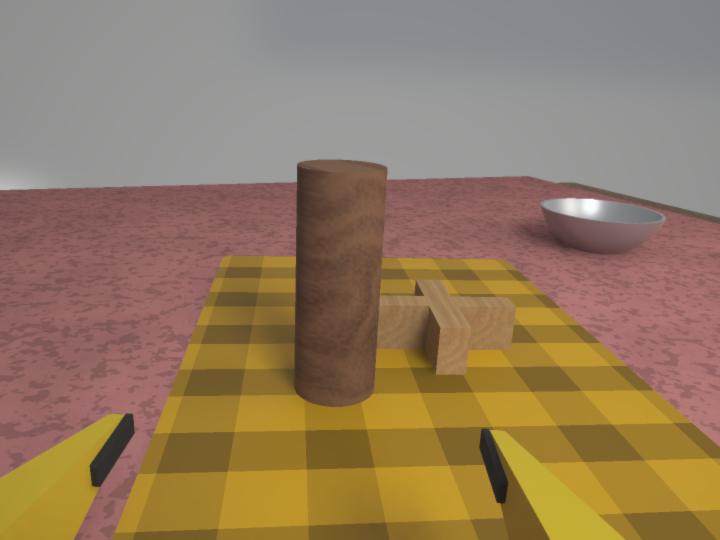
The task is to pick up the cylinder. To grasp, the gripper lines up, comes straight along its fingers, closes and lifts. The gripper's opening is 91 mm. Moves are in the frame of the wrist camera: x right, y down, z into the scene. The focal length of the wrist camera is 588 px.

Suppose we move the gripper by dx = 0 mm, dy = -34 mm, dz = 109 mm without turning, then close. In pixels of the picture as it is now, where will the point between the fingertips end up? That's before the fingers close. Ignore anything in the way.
[329, 287]

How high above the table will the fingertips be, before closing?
52 mm

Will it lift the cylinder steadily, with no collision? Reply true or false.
true
